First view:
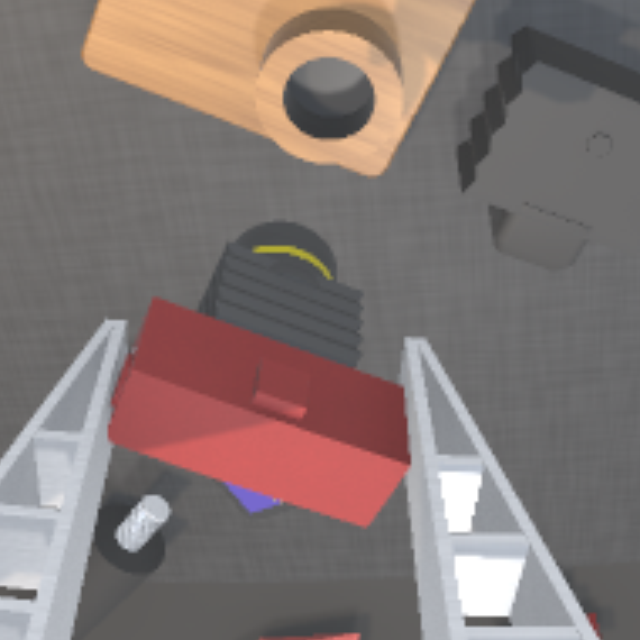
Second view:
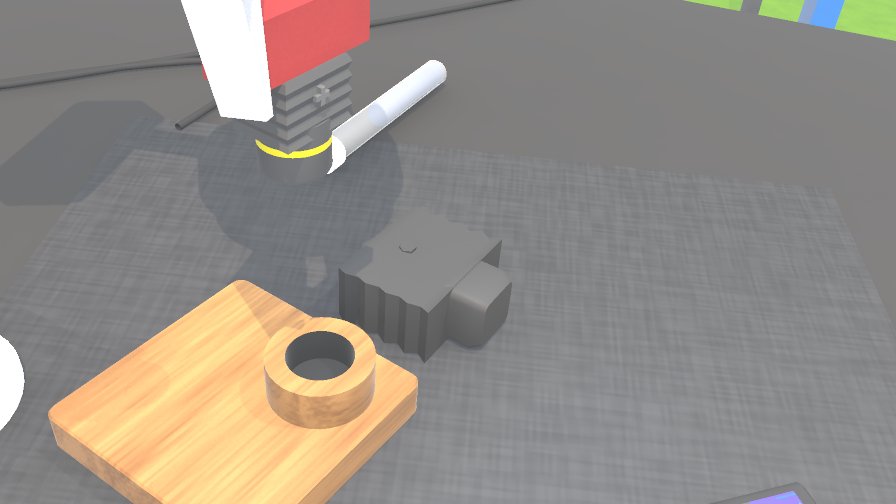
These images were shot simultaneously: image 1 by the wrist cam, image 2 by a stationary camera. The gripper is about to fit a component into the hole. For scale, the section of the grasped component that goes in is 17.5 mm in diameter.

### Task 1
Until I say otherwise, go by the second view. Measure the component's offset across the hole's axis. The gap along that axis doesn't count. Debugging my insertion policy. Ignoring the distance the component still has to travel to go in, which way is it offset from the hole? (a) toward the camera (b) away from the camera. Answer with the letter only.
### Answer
a

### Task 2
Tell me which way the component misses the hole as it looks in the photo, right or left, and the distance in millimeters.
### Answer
Left, 4.6 millimeters
